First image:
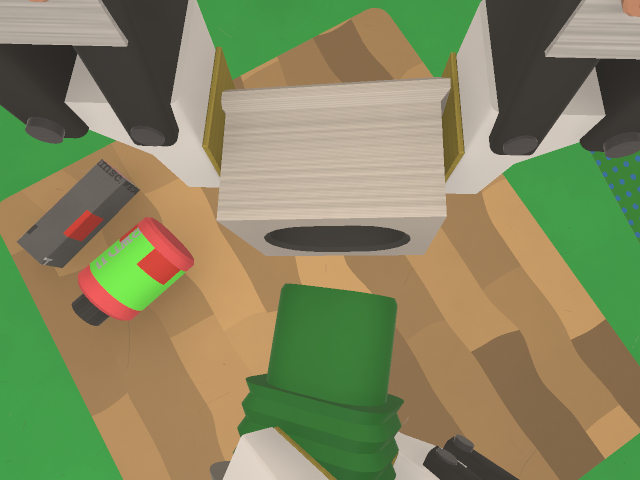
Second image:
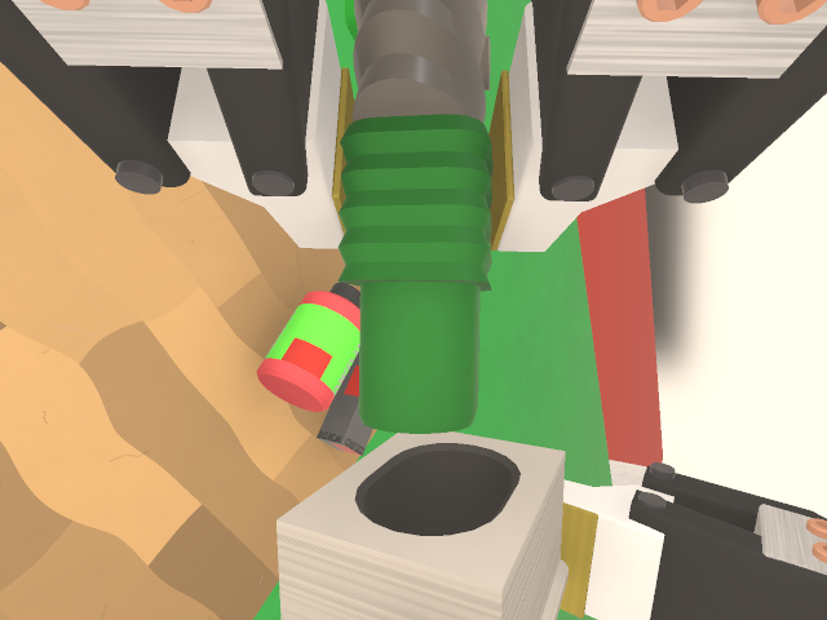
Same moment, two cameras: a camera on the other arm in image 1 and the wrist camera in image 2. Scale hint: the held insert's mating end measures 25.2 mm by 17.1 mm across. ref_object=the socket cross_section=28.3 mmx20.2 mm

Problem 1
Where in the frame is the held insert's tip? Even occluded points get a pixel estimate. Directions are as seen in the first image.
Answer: (338, 291)
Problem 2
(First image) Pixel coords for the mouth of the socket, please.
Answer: (336, 240)
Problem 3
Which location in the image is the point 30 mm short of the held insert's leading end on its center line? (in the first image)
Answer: (317, 441)
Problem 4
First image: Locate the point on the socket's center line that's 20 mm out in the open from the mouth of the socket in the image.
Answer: (335, 338)
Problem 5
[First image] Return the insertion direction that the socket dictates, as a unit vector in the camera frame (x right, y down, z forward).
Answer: [0.02, -0.98, 0.22]
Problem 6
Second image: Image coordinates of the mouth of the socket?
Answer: (441, 480)
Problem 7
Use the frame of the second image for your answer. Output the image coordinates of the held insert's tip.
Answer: (421, 415)
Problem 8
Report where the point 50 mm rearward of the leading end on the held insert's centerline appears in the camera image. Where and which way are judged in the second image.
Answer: (426, 91)
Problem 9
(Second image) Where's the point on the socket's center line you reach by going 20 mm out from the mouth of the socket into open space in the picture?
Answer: (442, 355)
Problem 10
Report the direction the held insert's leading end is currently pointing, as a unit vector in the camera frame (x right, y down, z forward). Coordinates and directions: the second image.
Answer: [-0.01, 1.00, 0.01]
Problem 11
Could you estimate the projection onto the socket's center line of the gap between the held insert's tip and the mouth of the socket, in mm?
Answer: 10.3 mm
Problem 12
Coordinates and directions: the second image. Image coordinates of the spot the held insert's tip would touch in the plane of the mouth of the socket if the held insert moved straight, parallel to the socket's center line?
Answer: (421, 477)
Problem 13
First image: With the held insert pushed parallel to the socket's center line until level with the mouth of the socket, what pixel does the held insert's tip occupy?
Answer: (339, 244)
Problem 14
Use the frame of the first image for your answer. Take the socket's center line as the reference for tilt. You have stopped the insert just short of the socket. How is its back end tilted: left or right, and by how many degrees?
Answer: Left, 7°
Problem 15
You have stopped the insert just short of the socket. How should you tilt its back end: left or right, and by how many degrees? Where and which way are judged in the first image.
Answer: Right, 7°
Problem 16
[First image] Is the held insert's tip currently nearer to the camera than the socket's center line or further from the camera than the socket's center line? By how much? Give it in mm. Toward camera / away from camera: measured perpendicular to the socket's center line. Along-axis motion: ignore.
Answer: Further, 3.3 mm
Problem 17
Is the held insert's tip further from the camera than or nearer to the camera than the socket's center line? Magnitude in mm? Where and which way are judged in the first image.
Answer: Further, 3.3 mm
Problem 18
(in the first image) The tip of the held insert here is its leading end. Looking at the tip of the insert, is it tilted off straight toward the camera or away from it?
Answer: Toward
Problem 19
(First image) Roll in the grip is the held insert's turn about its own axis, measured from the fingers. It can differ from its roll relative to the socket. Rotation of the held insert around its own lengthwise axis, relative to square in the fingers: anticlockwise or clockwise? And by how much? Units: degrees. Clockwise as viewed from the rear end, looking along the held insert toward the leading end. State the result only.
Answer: Clockwise, 9°
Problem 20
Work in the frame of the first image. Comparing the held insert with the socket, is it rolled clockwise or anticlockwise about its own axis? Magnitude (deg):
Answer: Anticlockwise, 17°
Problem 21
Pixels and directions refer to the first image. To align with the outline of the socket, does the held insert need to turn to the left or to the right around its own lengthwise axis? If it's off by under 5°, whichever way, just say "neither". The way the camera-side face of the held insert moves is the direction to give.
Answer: Right
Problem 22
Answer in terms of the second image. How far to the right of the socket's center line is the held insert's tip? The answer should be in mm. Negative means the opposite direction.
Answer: -3.1
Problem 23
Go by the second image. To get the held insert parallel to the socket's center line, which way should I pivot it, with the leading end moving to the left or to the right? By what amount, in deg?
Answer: Right, 1°
